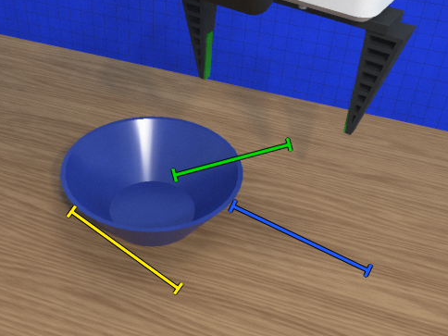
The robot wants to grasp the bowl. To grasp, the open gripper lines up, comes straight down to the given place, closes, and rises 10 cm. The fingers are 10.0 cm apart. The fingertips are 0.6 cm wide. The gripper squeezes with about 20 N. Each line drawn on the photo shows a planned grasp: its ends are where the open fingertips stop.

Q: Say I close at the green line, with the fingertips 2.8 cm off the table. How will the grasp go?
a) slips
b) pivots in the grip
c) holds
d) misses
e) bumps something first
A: b
